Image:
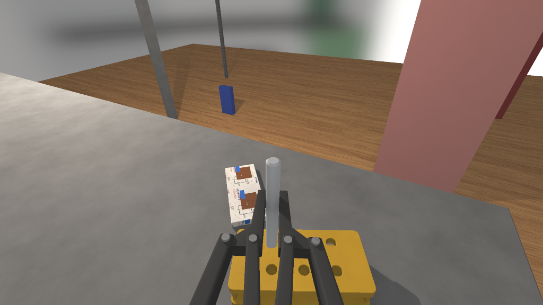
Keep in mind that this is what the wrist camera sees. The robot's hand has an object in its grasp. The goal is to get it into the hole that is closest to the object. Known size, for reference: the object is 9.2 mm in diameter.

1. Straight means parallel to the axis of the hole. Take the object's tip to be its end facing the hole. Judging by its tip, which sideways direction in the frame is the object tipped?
Left
